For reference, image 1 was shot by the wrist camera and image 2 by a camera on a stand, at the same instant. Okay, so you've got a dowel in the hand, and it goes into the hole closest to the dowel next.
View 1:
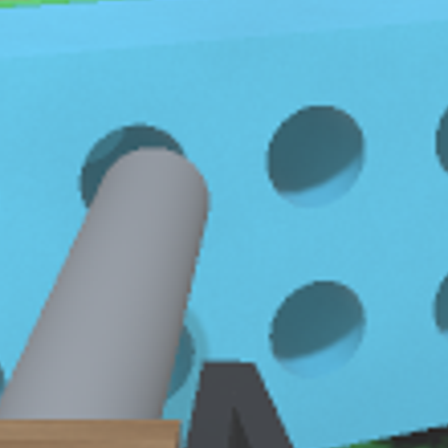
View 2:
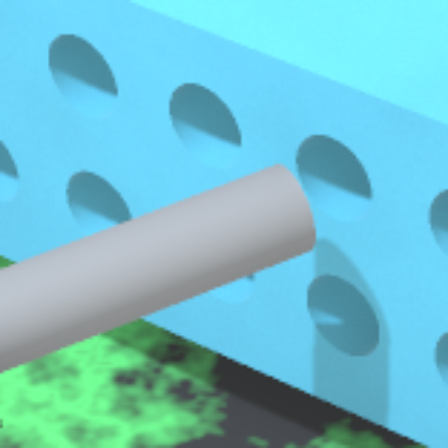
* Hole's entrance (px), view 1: [135, 179]
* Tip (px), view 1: [154, 200]
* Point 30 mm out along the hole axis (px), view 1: [202, 254]
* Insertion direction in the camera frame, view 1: [-0.37, -0.20, 0.91]
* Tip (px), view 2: [292, 208]
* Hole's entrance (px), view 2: [333, 178]
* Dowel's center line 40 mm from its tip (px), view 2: [53, 300]
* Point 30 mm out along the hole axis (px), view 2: [206, 271]
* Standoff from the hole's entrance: 10 mm
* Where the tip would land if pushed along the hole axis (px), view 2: [333, 178]
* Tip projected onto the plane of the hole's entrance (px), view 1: [134, 178]
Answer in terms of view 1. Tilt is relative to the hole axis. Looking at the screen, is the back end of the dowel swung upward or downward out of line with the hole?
downward
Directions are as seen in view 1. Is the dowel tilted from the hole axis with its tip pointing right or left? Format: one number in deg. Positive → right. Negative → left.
22
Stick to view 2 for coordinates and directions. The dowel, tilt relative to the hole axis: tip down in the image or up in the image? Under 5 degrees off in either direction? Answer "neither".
Down
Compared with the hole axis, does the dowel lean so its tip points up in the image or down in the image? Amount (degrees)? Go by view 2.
Down, 14 degrees
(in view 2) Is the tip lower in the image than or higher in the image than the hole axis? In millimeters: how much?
0 mm
